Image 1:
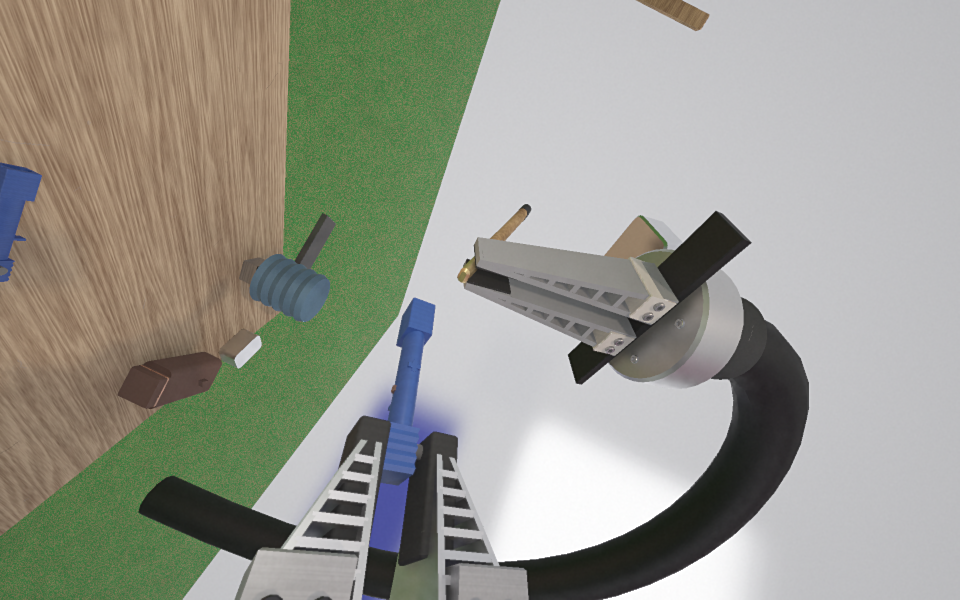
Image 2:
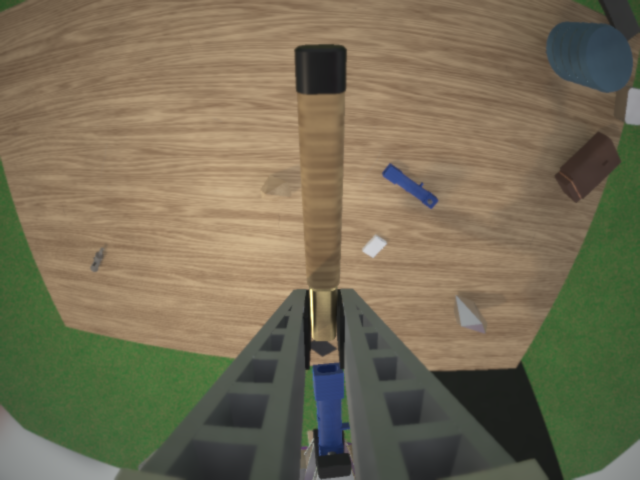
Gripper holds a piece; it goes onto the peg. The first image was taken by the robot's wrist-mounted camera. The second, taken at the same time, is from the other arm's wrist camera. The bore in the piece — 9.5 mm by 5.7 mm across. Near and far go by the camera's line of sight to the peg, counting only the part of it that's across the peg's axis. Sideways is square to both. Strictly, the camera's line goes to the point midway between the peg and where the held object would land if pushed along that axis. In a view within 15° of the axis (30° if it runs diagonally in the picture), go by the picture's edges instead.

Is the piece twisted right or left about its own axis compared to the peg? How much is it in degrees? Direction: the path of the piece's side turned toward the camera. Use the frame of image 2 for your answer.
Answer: 6° right

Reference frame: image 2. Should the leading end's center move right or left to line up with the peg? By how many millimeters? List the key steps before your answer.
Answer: Leading end at (327, 368), peg at (324, 337)
Gap along the axis ≈ 31.3 mm
Pushed straight on, it lands at (327, 329)
Its miss has a component of 3.7 px right
Scale that way ≈ 2.7 px/mm
Offset = 3.7 / 2.7 = 1.4 mm
Answer: 1.4 mm left

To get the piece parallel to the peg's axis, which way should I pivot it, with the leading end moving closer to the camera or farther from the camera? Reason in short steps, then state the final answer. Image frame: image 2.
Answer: Leading end at (327, 368)
50 mm back along its center line: (330, 444)
If it were straight, that would be at (327, 409)
The difference has a component of 37.2 px closer to the camera
At about 1.68 px/mm, that's 37.2 / 1.68 = 22.1 mm
Its back end leans asin(22.1 / 50) = 26° that way, so its leading end points farther from the camera
Answer: closer

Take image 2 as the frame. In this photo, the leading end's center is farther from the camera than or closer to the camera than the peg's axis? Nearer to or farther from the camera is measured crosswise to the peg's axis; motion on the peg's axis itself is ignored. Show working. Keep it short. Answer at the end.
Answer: Image 2: leading end at (327, 368), peg at (324, 337)
Image 1: leading end at (418, 310), peg at (462, 276)
Let g be the gap along the axis, d the offset away from image 2's camera, and s the offset to the right in image 2
s ≈ 1.4 mm
In image 2 it looks 14.3 mm out along the axis: 0.55 g - 0.83 d + 0.01 s = 14.3
In image 1 it looks 21.5 mm out along the axis: 0.63 g + 0.18 d + 0.75 s = 21.5
Solving: g = 31.4 mm, d = 3.6 mm
Answer: farther

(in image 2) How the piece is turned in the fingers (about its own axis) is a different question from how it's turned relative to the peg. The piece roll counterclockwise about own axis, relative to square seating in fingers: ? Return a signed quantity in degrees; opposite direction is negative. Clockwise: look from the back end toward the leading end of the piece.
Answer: 0

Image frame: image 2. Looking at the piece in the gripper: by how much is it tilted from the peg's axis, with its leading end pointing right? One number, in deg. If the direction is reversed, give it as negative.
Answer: -2

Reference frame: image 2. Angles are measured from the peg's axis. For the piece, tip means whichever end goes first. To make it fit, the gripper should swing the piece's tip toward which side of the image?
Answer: Right

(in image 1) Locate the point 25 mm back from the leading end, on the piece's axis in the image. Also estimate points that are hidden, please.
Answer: (409, 364)

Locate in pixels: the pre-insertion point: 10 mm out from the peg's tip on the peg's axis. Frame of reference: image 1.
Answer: (452, 287)

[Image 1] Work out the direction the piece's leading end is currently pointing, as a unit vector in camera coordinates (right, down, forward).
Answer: [0.00, -0.72, 0.69]

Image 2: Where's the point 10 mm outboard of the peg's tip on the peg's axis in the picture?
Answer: (324, 351)

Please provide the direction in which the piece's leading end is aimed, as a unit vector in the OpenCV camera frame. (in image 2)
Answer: [-0.04, -0.97, -0.25]

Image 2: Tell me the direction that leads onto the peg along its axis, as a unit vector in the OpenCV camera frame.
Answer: [-0.01, -0.76, -0.65]

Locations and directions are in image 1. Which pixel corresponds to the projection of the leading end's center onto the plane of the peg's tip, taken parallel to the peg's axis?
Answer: (454, 274)
